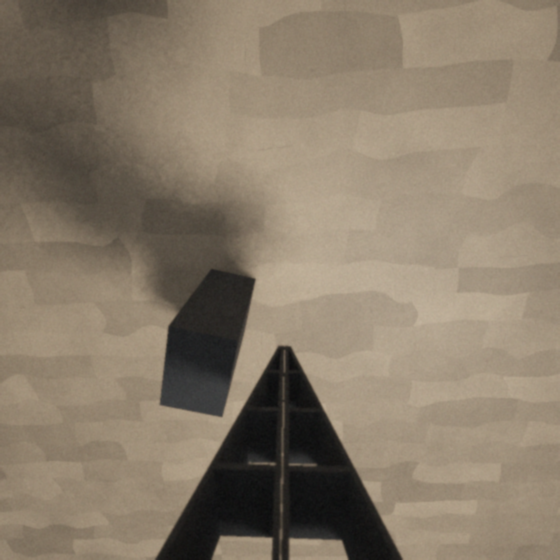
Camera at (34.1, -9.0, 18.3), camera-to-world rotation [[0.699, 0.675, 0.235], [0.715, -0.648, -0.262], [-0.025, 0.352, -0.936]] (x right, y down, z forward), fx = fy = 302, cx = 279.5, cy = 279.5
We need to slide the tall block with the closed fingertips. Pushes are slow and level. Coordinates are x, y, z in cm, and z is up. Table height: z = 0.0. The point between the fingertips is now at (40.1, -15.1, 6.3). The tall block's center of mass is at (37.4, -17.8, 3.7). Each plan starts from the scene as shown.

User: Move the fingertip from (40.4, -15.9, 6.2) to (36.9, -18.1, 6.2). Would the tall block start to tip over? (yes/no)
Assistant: yes

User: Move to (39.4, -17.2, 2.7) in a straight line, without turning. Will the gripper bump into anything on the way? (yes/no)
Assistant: yes

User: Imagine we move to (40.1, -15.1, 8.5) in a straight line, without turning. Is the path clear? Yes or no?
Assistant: Yes
